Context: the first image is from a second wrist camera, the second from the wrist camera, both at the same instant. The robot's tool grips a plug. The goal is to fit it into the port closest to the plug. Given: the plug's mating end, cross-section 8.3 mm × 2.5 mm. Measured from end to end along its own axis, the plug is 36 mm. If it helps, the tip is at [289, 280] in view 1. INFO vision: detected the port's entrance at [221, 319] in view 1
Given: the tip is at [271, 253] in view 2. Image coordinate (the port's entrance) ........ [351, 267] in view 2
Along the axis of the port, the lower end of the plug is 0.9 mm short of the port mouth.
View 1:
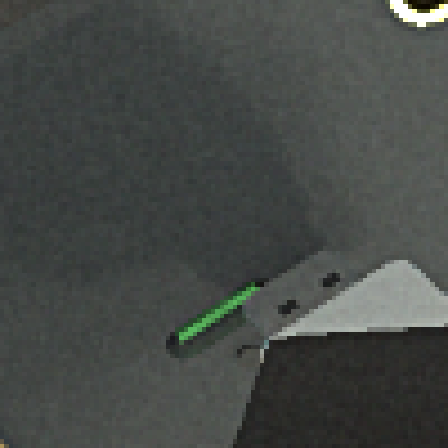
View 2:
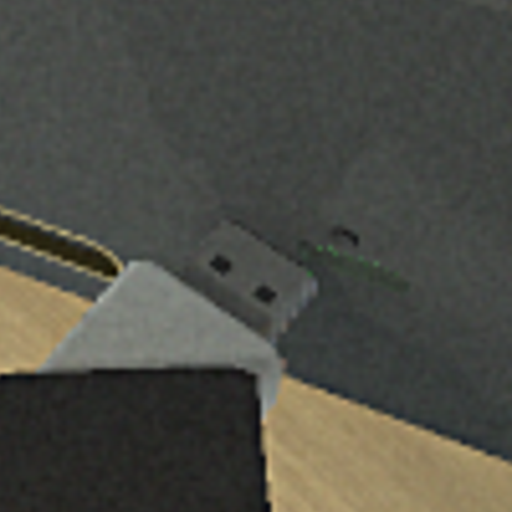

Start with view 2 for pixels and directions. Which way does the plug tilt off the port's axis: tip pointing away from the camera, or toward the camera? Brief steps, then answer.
If it were straight, the plug would be seen about 69° from end-on
It's seen about 65° from end-on
Its rear end leans 69 - 65 = 4° toward the camera, so its tip points away from the camera
Answer: Away

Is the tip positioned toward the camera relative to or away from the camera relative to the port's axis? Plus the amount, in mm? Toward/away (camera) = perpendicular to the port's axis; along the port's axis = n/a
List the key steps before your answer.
View 2: tip at [271, 253], port at [351, 267]
View 1: tip at [289, 280], port at [221, 319]
Let g be the gap along the axis, d the offset away from view 2's camera, and s the offset to the right in view 2
s ≈ -5.3 mm
In view 2 it looks 1.6 mm out along the axis: 0.93 g + 0.38 d + 0.01 s = 1.6
In view 1 it looks -0.3 mm out along the axis: 0.63 g - 0.76 d - 0.14 s = -0.3
Solving: g = 0.9 mm, d = 2.1 mm
Answer: Away, 2.1 mm

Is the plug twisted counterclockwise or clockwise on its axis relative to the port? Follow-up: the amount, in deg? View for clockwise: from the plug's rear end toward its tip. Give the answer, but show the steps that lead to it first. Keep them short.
Across its tip, its midline runs from [223, 221] to [320, 286]
Matched to the port, that would run from [223, 227] to [320, 280]
So it's rolled about 11° clockwise
Answer: Clockwise, 11 degrees

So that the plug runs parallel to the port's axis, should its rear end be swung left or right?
Right

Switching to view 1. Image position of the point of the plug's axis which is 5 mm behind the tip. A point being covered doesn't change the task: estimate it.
[325, 318]

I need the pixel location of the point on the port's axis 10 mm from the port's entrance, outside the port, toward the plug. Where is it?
[263, 403]

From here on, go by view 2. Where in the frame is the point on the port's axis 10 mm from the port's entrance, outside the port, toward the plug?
[285, 395]

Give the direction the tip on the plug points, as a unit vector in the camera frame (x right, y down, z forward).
[0.62, -0.75, 0.22]

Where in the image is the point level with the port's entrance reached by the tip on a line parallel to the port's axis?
[277, 242]

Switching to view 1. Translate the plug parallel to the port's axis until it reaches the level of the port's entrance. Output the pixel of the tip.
[285, 274]
